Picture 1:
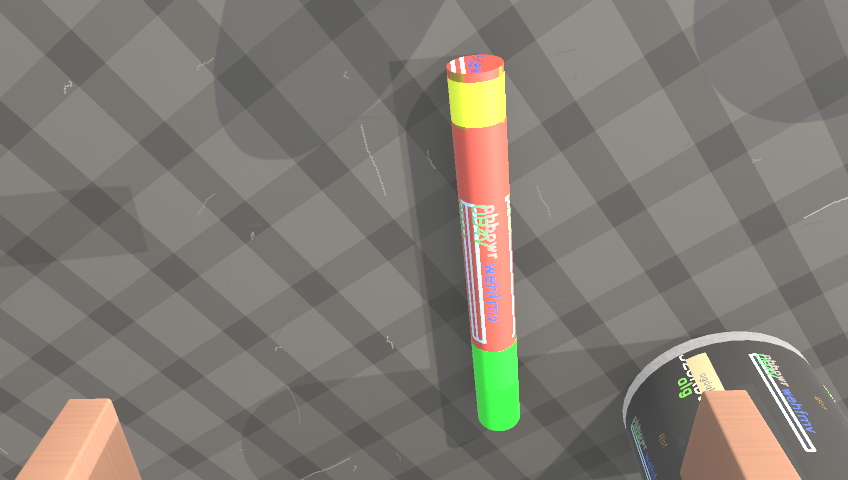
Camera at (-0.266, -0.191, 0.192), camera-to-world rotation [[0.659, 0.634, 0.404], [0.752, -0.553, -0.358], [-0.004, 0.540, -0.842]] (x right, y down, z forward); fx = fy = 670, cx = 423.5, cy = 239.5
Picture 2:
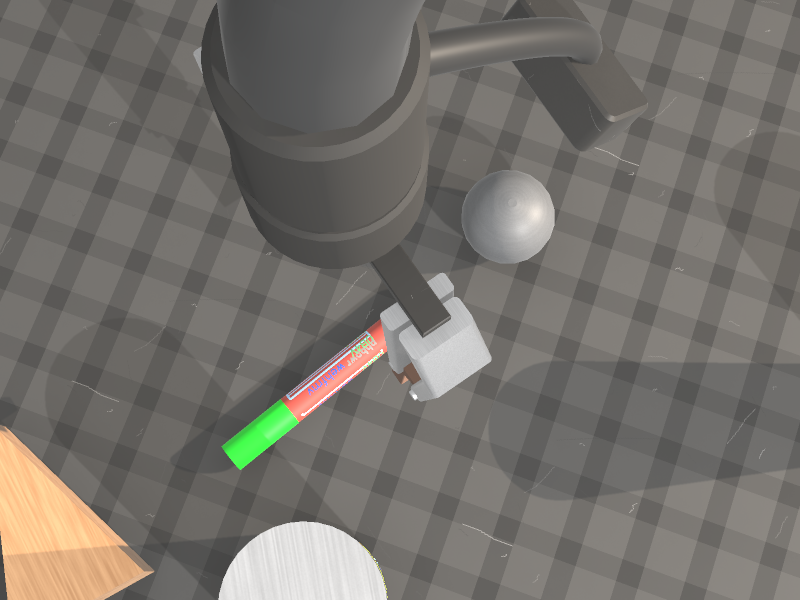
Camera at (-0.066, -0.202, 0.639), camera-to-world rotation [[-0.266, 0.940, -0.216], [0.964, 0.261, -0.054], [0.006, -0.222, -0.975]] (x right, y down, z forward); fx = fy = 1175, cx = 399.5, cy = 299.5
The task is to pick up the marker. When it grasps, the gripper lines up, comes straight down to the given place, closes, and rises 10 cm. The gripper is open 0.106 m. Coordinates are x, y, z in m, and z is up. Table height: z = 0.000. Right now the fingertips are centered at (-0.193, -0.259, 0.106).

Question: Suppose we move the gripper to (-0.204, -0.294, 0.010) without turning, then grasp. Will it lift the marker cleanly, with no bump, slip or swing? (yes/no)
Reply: no

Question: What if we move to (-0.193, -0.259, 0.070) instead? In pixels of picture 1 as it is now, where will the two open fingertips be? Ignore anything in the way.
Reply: (185, 319) and (639, 312)

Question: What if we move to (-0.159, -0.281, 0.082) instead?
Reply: (226, 475) and (650, 470)
